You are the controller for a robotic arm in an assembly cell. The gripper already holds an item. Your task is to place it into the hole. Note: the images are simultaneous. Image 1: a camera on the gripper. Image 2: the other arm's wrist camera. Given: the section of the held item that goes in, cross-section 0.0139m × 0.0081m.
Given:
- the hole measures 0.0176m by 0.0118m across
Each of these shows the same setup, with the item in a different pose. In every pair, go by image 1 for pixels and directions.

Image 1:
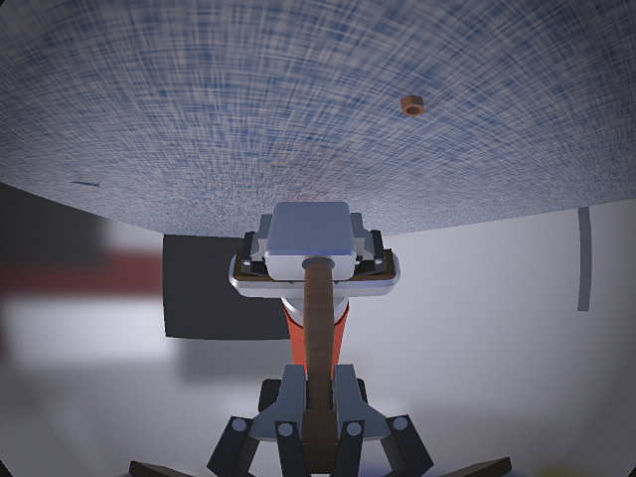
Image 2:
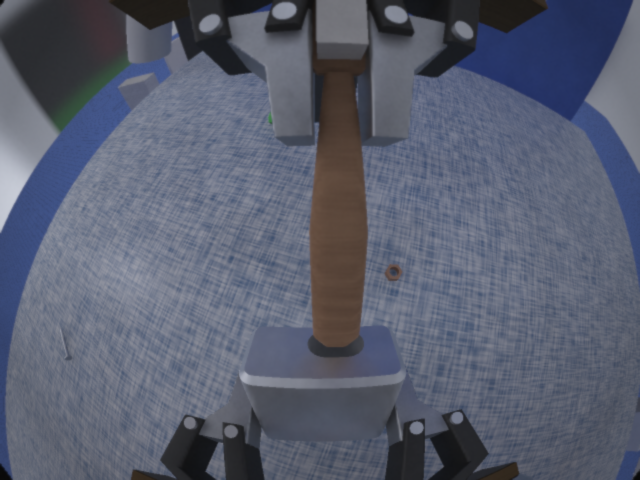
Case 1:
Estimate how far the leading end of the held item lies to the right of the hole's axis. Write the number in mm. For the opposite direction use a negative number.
0.0
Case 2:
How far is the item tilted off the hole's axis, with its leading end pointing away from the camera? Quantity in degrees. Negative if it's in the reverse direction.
0
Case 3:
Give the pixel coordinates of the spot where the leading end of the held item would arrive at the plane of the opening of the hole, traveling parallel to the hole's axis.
(318, 264)

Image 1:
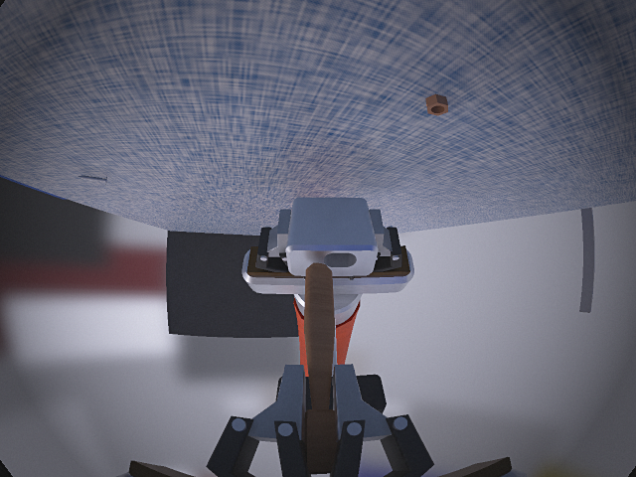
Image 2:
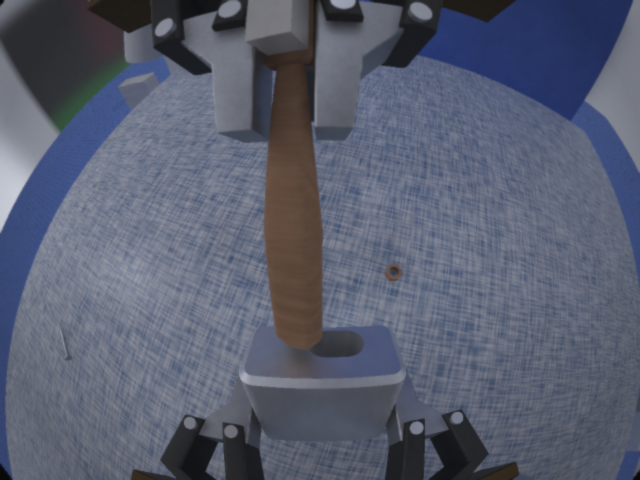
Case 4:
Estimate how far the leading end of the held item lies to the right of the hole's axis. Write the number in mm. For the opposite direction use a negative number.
-11.2
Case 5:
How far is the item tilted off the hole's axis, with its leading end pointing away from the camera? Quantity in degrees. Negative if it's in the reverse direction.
0
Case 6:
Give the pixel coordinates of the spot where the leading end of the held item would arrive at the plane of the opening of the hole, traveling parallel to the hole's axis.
(318, 262)
